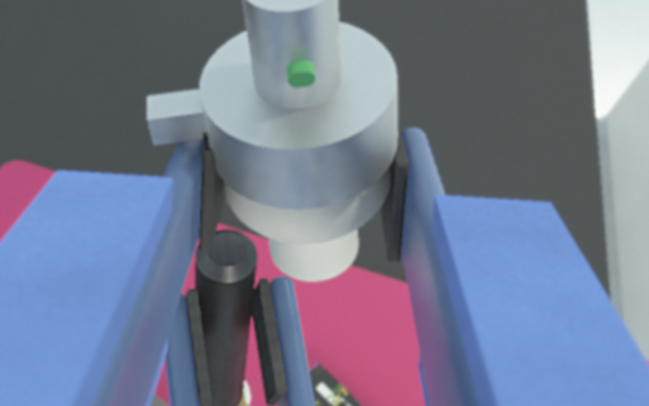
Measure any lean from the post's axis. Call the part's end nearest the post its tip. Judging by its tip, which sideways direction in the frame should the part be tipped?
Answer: Left

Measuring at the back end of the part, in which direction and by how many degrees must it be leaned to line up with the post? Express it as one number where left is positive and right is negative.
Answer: -9.7°

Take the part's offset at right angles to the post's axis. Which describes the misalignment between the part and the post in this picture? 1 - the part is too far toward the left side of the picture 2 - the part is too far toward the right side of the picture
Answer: 2

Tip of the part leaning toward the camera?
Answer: Yes

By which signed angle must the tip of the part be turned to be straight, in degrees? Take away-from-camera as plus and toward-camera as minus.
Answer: +4.4°

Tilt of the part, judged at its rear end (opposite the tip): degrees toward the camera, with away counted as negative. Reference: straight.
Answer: -4.4°
